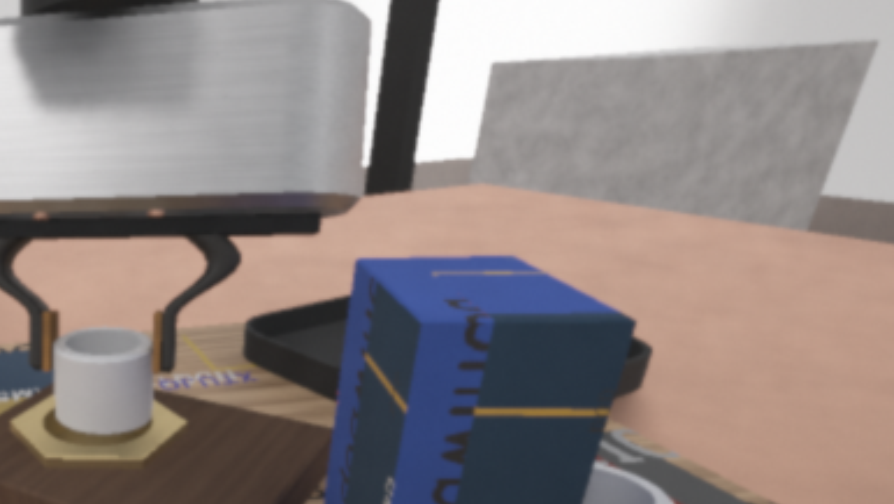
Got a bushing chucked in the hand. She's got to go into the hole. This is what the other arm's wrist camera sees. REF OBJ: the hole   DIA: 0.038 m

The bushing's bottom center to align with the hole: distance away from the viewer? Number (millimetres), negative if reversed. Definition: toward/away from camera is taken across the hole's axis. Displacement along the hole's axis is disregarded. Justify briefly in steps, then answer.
Bottom at (103, 412), hole at (97, 420)
Gap along the axis ≈ 3.6 mm
Pushed straight in, it lands at (103, 421)
Its miss has a component of 1.1 px toward the viewer
Scale that way ≈ 1.26 px/mm
Offset = 1.1 / 1.26 = 0.9 mm
Final answer: 0.9
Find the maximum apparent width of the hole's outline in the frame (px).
110 px
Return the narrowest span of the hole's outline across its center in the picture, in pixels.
48 px
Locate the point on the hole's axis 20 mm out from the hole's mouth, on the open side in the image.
(96, 366)
